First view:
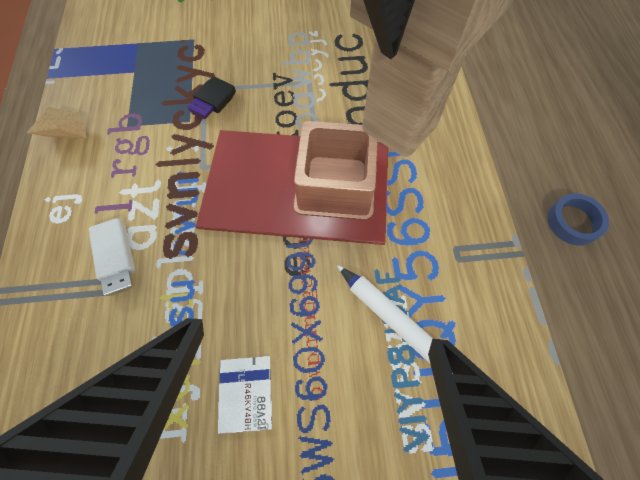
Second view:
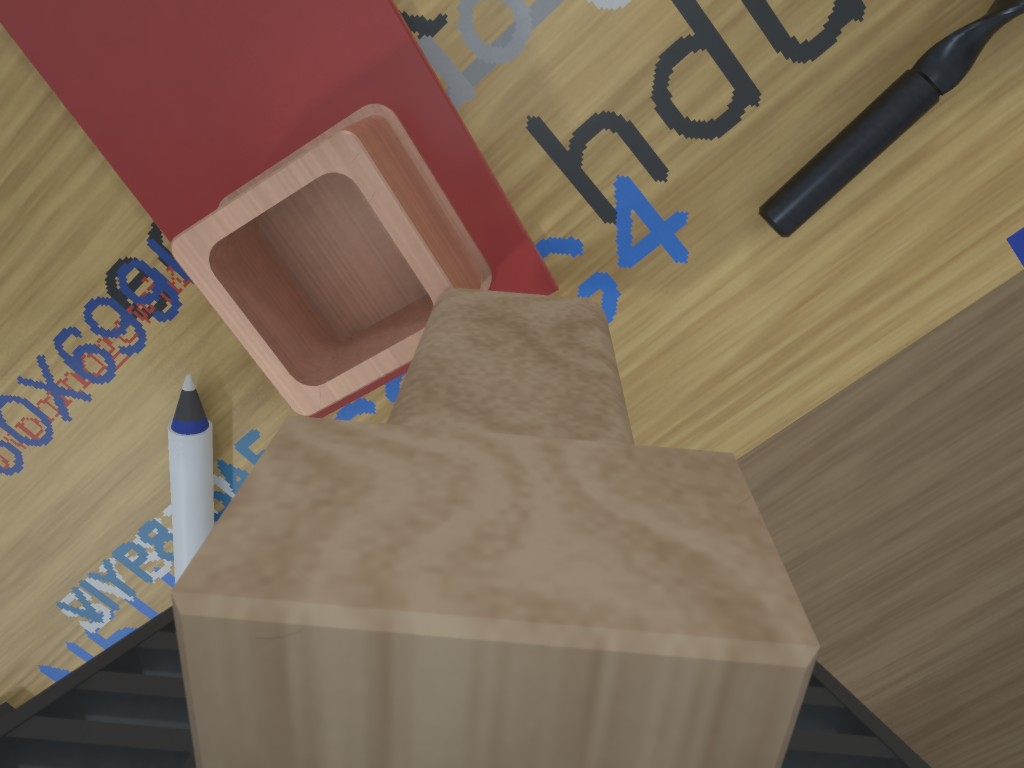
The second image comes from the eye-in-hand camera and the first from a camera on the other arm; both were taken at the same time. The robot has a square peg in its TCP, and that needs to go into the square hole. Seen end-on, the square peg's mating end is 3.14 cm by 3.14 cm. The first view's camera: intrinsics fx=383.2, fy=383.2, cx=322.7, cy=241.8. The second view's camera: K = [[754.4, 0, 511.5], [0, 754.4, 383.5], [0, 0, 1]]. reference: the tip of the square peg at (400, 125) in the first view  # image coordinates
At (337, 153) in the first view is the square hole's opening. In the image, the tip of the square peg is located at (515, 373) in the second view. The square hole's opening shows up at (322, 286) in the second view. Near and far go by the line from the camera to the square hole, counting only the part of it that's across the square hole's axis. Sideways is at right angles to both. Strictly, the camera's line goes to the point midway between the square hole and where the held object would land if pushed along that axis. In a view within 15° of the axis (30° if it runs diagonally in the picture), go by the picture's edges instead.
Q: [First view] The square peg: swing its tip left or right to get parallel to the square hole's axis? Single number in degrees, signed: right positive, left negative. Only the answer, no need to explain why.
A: 0.0
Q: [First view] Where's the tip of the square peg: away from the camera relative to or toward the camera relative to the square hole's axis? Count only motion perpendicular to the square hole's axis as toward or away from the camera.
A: away
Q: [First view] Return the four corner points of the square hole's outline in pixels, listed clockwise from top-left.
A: (310, 127), (369, 131), (366, 182), (303, 177)
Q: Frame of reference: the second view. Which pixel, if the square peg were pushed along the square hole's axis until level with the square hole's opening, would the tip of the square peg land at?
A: (515, 372)
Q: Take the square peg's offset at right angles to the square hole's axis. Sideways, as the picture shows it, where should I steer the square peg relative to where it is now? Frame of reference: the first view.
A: Further left
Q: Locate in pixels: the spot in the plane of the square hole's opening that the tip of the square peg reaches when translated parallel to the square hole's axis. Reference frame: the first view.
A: (400, 125)
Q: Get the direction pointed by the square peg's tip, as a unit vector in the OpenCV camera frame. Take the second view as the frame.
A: [0.04, -0.42, 0.91]
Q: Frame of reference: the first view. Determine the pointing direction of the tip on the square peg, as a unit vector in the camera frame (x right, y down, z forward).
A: [0.00, 0.40, 0.92]
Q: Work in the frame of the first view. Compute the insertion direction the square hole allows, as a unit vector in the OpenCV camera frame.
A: [0.00, 0.40, 0.92]
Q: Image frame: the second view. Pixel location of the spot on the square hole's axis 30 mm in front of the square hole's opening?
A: (267, 349)
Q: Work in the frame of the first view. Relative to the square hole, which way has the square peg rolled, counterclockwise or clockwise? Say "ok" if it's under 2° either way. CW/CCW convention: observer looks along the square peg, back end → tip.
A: clockwise
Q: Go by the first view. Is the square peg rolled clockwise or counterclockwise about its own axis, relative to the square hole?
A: clockwise
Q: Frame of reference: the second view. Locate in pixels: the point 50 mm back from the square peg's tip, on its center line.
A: (502, 533)
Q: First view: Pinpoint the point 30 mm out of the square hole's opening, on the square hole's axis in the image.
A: (339, 112)
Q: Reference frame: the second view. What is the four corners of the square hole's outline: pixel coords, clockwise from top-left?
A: (198, 254), (342, 161), (443, 317), (305, 394)
